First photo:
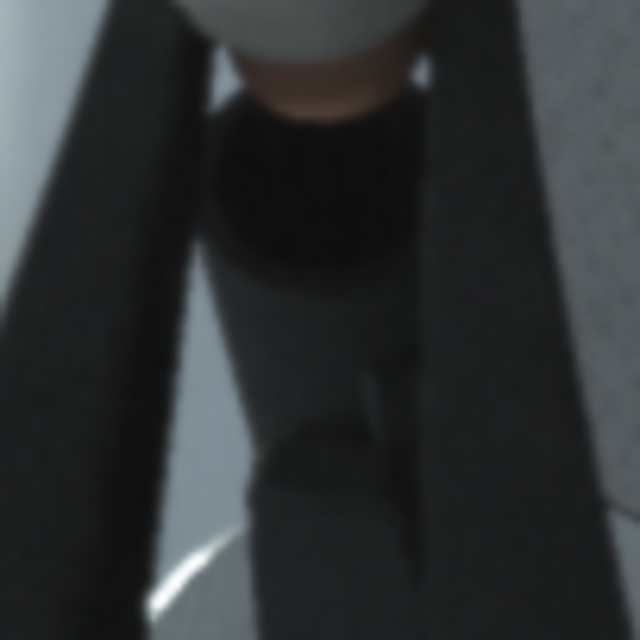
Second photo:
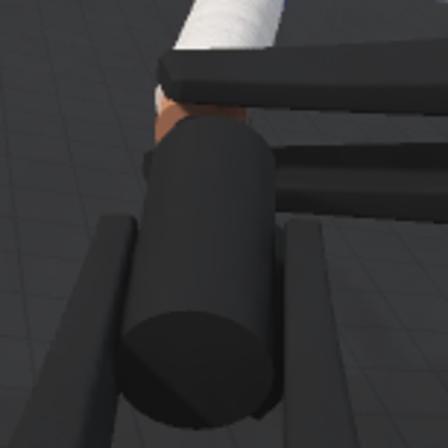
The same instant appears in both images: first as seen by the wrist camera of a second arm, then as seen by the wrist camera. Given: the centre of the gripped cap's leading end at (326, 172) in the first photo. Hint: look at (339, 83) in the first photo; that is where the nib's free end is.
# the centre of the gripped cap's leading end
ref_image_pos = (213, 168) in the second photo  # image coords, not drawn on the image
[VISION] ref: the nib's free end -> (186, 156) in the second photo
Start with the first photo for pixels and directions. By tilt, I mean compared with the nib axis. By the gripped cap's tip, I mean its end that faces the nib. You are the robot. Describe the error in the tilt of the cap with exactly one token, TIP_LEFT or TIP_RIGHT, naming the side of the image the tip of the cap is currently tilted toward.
TIP_RIGHT

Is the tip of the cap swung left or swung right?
It's swung right.

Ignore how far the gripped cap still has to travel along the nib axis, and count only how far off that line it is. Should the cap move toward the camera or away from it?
away

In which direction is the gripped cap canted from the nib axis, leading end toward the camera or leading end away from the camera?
away

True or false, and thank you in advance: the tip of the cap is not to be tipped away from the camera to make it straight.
True

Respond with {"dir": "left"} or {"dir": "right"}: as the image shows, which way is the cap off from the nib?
{"dir": "left"}
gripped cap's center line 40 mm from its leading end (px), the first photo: (371, 423)
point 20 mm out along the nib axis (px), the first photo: (368, 207)
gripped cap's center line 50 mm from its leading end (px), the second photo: (192, 371)
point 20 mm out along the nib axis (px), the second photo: (163, 222)
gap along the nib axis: 3.8 mm
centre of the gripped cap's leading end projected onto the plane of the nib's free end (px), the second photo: (217, 157)
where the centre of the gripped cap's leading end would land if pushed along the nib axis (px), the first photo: (320, 147)

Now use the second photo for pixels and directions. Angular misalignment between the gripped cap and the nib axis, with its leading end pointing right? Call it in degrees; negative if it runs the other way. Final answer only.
-5
